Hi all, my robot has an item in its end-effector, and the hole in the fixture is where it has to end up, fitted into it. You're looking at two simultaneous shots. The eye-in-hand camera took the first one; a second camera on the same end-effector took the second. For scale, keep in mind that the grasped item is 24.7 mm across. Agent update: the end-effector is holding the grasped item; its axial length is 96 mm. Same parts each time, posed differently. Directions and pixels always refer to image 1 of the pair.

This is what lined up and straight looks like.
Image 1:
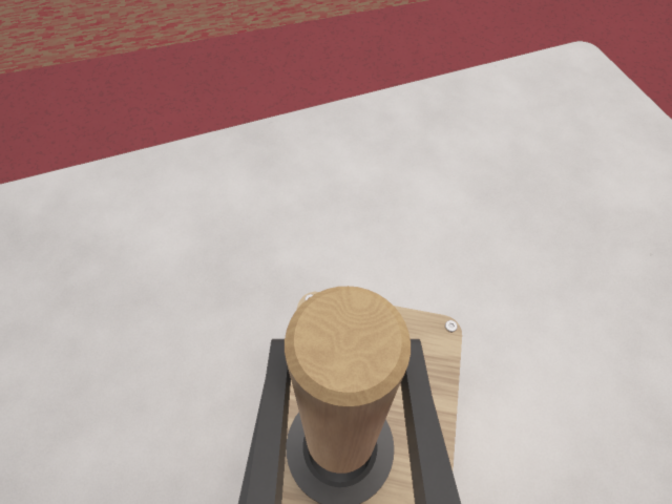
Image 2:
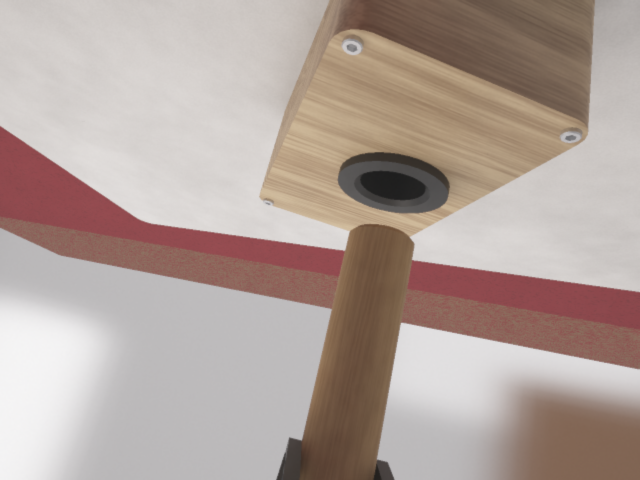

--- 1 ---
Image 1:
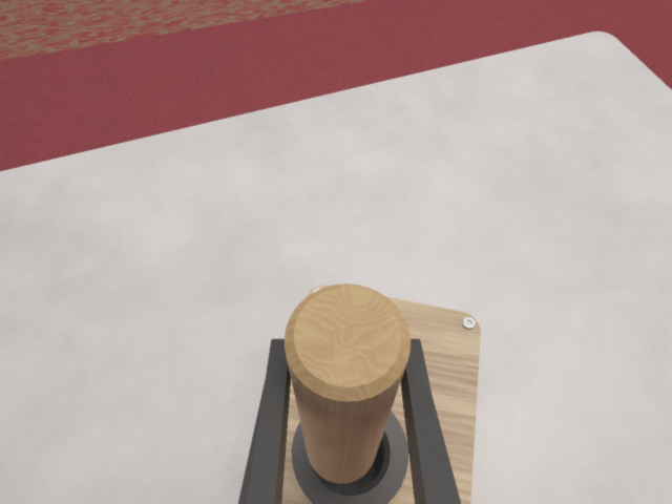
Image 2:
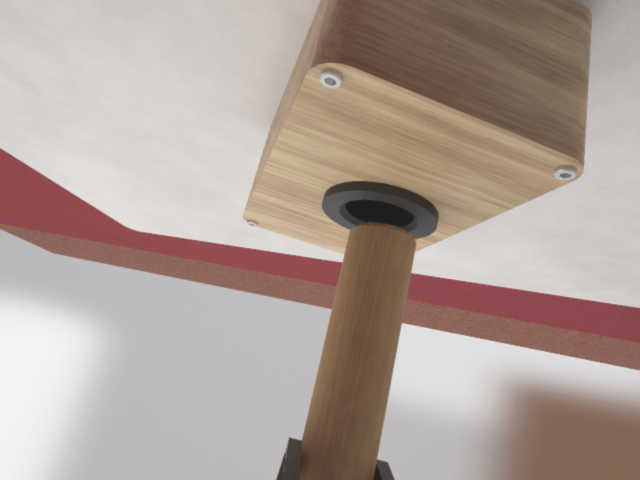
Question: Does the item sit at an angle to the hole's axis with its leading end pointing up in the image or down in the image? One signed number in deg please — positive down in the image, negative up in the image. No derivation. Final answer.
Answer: +2
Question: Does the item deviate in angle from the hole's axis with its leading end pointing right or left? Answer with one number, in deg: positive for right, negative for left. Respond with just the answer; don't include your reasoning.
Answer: 0
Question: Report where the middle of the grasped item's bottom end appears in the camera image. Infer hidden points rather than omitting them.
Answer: x=341, y=446
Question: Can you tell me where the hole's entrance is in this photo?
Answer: x=350, y=450

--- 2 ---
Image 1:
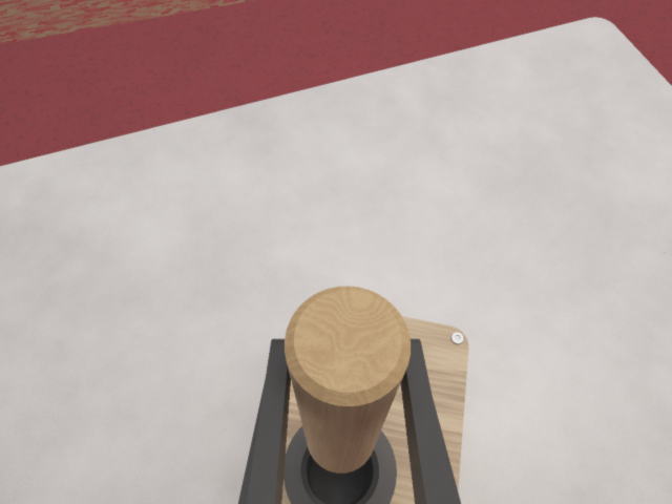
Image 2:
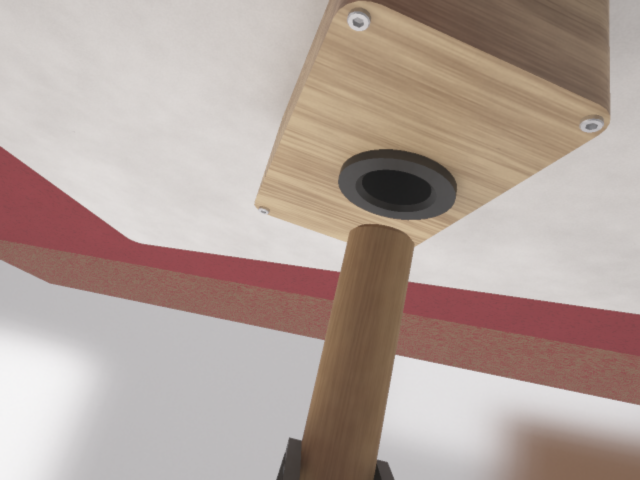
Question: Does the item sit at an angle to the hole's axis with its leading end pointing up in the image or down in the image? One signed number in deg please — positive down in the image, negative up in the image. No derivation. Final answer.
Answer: +4
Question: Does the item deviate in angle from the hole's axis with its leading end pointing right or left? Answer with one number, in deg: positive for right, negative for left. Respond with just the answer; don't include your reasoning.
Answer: +1
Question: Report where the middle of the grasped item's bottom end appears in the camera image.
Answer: x=340, y=436
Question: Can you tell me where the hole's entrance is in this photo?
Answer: x=340, y=469

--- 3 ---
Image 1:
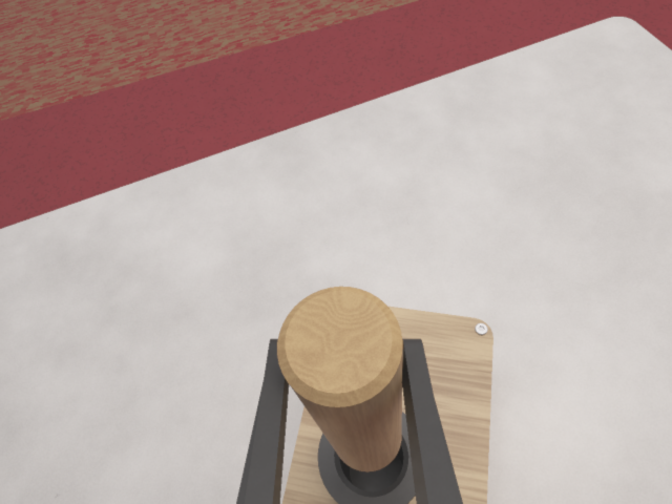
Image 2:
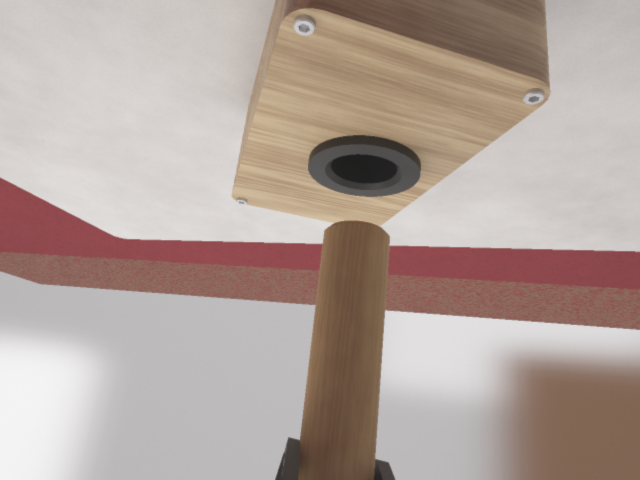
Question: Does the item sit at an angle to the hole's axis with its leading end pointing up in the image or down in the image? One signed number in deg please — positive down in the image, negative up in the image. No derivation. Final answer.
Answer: 0
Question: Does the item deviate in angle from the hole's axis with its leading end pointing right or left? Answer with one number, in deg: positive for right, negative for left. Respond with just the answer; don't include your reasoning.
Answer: 0
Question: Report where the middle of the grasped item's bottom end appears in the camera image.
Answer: x=367, y=435
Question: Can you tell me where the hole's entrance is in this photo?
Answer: x=371, y=455

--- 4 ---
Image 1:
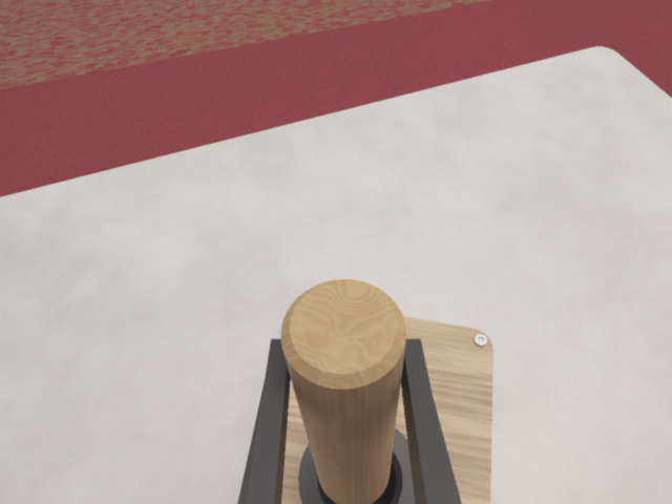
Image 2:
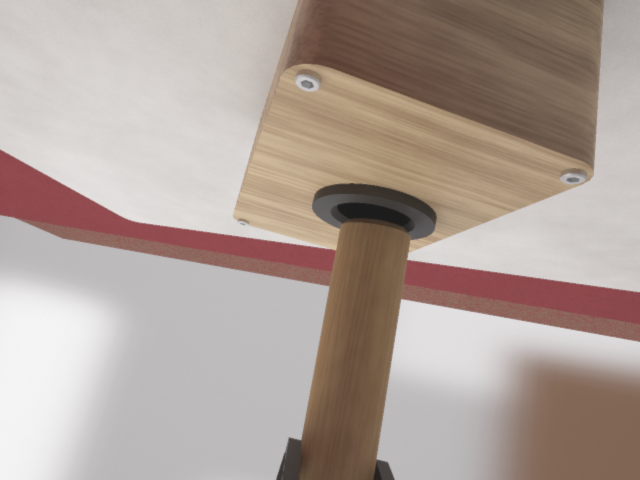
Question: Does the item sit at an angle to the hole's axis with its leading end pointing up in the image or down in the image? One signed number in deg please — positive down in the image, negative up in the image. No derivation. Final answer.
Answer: +5
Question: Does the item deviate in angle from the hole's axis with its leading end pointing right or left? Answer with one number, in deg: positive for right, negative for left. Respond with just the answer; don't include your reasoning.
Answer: +2
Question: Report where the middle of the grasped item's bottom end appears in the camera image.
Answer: x=353, y=469
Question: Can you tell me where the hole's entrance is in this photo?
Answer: x=360, y=477

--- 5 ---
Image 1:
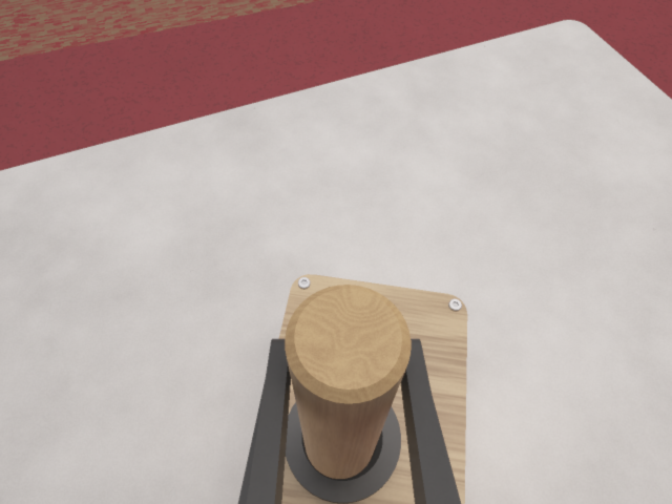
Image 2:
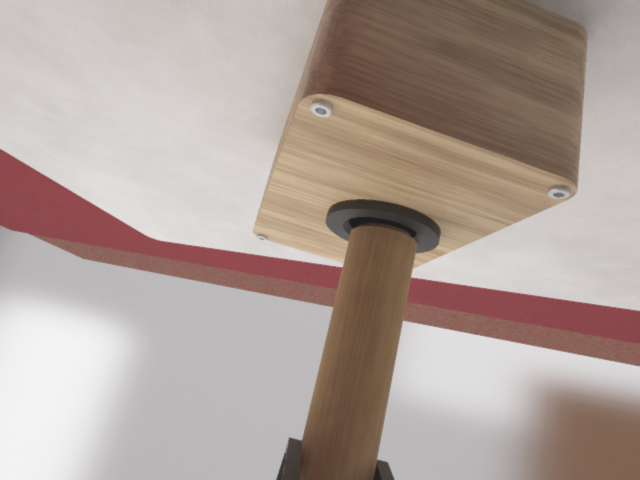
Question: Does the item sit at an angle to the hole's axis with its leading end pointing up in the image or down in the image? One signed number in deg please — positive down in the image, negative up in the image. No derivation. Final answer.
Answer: +1
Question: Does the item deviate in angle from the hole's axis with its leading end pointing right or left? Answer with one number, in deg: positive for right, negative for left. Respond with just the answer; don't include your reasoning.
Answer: 0
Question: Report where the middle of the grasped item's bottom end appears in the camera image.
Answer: x=339, y=442
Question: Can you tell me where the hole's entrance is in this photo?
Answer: x=342, y=436
